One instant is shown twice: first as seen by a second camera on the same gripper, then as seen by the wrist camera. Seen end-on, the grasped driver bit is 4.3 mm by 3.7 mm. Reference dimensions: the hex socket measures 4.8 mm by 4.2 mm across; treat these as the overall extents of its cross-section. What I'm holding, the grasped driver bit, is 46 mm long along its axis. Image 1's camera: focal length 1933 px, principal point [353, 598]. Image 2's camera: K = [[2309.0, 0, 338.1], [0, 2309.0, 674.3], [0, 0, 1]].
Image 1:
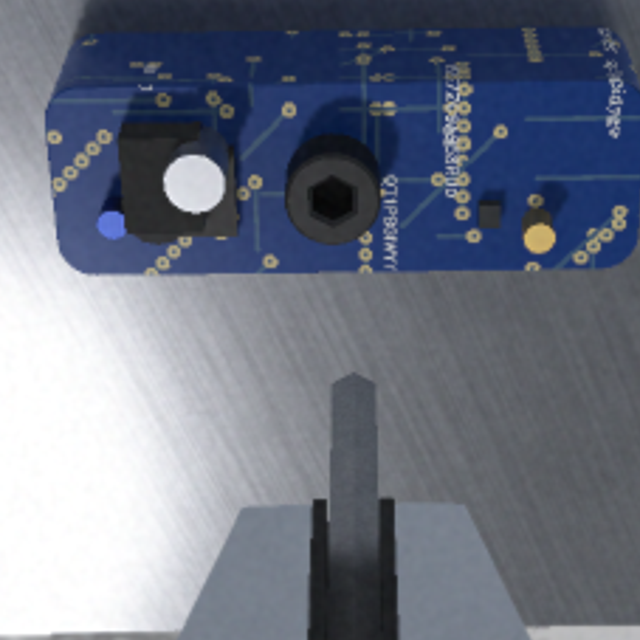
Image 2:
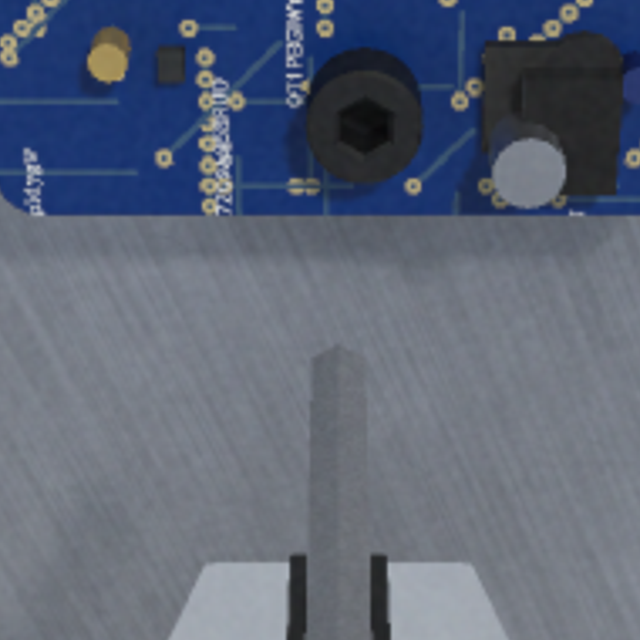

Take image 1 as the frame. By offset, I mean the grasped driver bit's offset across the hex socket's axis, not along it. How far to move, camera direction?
0.9 mm away from the camera.
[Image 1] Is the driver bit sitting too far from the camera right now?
No
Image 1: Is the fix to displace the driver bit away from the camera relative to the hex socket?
Yes
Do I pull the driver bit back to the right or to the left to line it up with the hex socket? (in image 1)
left
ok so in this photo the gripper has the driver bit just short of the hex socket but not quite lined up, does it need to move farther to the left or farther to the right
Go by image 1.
farther to the left
